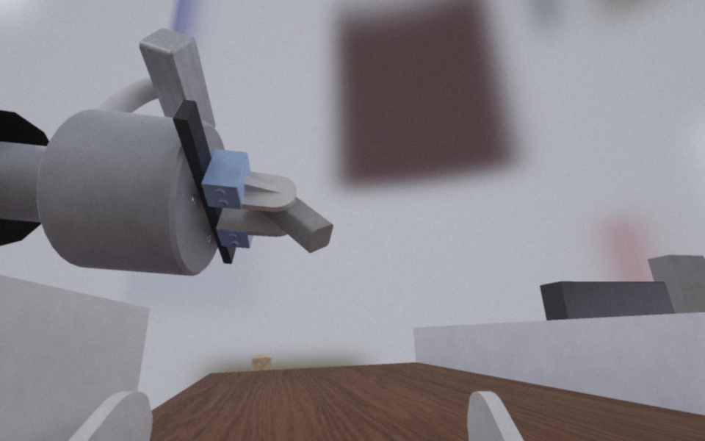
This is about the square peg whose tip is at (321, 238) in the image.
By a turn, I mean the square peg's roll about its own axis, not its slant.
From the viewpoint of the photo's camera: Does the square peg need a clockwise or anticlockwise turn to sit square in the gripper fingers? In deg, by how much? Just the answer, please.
Anticlockwise, 19°
